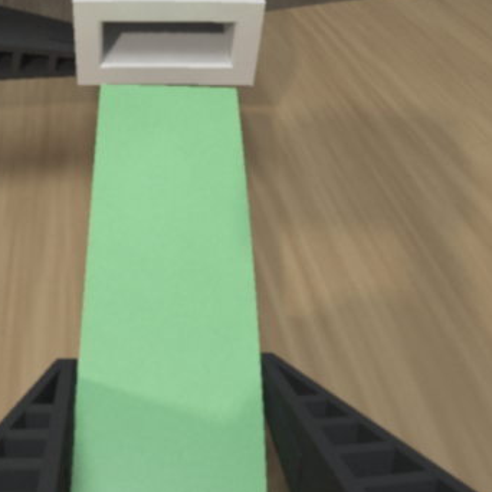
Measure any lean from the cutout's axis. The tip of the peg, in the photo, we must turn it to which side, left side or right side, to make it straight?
left

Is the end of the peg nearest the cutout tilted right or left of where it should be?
right

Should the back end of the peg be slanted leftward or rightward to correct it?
It should be slanted rightward.

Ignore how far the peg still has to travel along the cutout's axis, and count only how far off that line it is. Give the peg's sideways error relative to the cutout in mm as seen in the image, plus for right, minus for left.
-1.3 mm

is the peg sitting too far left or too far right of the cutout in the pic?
too far left

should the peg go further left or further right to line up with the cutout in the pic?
further right

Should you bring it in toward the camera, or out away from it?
In toward the camera

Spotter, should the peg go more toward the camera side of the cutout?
Yes

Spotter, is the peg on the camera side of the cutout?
No
